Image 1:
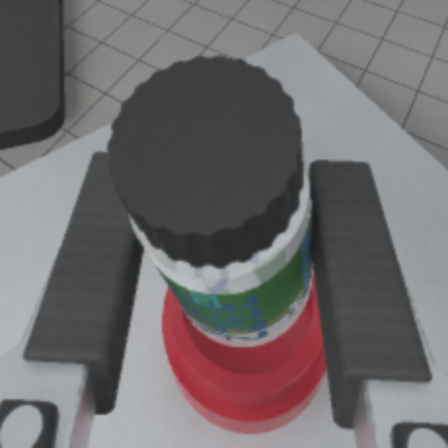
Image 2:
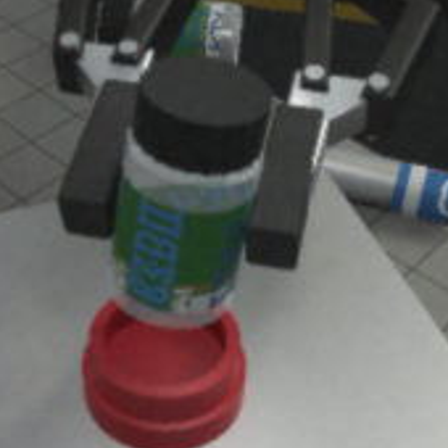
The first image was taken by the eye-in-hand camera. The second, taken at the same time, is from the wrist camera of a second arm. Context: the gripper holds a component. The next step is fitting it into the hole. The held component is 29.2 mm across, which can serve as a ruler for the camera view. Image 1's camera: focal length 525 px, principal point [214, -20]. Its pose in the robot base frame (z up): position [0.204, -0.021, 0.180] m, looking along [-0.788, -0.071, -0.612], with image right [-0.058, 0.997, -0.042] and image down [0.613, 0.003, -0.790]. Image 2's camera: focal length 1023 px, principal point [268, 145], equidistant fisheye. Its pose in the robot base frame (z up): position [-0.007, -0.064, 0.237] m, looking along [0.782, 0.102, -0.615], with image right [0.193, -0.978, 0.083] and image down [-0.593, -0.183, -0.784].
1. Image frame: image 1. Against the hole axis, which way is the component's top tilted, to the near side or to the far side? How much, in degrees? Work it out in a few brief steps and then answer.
If it were straight, the component would be seen about 24° from end-on
It's seen about 18° from end-on
Its top leans 24 - 18 = 6° to the near side, so its lower end points to the far side
Answer: Near side, 6°
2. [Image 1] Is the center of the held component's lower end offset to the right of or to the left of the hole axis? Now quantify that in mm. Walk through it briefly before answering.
Lower end at [243, 267], hole at [246, 295]
Gap along the axis ≈ 16.0 mm
Pushed straight in, it lands at [243, 299]
Its miss has a component of 2.8 px left
Scale that way ≈ 4.31 px/mm
Offset = 2.8 / 4.31 = 0.6 mm
Answer: Left, 0.6 mm
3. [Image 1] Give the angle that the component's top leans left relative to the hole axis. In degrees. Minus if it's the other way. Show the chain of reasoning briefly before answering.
Lower end at [243, 267]
50 mm back along its center line: [208, 152]
If it were straight, that would be at [240, 120]
The difference has a component of 31.7 px left
At about 6.6 px/mm, that's 31.7 / 6.6 = 4.8 mm
Its top leans asin(4.8 / 50) = 6° that way, so its lower end points right
Answer: +6
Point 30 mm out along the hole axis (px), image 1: [245, 231]
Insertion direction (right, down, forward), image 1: [0.04, 0.79, 0.61]
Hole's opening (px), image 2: [164, 337]
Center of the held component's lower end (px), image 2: [168, 290]
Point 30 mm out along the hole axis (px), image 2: [166, 249]
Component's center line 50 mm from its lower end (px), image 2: [202, 110]
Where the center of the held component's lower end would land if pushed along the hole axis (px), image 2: [168, 335]
